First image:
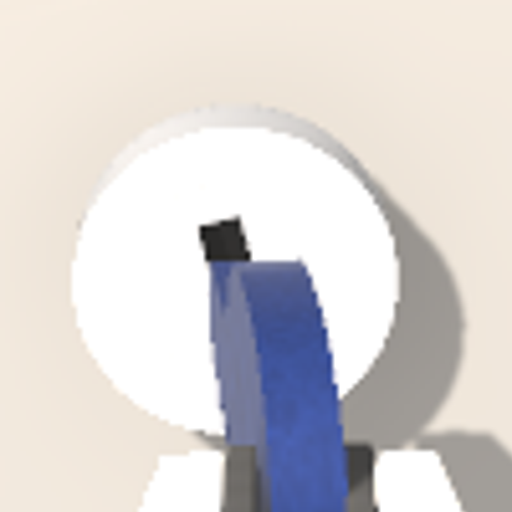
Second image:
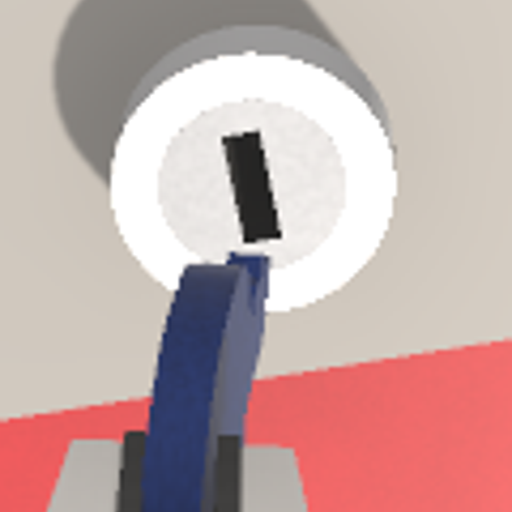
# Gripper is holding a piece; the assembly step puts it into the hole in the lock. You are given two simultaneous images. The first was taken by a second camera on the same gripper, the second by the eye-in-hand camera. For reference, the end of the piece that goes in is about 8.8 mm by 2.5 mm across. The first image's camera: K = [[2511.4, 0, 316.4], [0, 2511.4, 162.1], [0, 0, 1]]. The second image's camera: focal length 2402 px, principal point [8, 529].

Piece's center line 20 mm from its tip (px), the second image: [219, 396]
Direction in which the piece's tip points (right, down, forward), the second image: [0.20, -0.51, 0.83]

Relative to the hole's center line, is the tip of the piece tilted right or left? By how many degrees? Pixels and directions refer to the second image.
5° right

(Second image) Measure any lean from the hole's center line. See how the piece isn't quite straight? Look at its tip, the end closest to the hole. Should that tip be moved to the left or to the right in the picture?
Left

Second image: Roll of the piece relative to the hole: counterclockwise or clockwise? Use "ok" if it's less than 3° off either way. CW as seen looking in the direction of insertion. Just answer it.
Clockwise

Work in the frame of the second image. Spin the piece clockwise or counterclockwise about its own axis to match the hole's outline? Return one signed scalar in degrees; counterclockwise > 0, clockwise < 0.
14

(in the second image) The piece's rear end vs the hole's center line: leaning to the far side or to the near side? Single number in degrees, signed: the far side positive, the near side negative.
-1
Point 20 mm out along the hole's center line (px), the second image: [242, 306]
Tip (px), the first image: [229, 310]
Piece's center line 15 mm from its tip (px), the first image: [252, 403]
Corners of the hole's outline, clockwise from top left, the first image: [196, 226], [239, 215], [274, 340], [232, 351]
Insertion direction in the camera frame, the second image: [0.12, -0.54, 0.83]
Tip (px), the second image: [252, 271]
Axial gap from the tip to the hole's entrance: 10 mm
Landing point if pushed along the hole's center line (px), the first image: [227, 257]
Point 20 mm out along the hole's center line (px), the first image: [239, 394]
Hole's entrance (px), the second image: [251, 187]
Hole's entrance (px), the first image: [235, 284]

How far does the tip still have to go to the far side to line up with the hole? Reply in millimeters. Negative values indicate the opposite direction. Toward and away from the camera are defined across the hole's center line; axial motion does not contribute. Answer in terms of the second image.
-2
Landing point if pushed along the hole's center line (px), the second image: [257, 210]

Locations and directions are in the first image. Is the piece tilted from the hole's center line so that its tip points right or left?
Left

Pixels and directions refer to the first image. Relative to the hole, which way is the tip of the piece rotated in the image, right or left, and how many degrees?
Left, 5 degrees

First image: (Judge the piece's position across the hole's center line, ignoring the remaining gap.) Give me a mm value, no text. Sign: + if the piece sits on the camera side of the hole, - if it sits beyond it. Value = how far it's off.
2

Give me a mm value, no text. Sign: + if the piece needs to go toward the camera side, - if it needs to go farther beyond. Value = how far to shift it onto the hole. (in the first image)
-2
